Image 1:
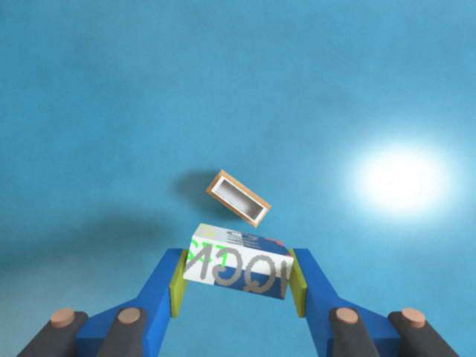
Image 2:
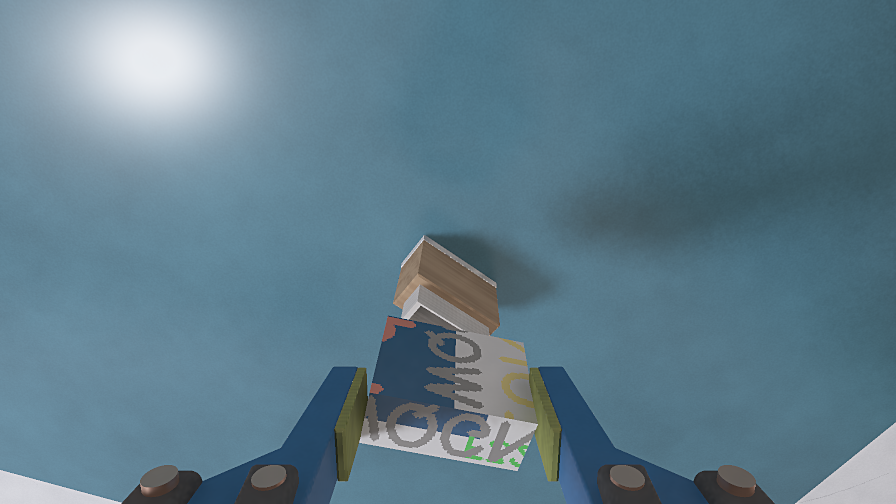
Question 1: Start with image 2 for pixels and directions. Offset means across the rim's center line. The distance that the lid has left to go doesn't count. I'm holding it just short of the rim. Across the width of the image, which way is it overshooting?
To the right.
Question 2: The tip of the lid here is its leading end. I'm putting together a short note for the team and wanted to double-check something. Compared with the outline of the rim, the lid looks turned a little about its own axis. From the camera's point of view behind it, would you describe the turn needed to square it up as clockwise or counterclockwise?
Clockwise
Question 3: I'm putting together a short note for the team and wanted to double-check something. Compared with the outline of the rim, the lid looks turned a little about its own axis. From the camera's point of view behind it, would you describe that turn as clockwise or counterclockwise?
Counterclockwise
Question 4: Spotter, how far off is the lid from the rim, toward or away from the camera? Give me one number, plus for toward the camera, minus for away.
+18.0 mm
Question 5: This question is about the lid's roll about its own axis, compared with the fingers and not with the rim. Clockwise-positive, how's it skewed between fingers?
+13°
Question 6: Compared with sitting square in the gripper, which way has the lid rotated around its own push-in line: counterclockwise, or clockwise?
It has rotated clockwise, by 13 degrees.
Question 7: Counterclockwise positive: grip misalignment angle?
-13°
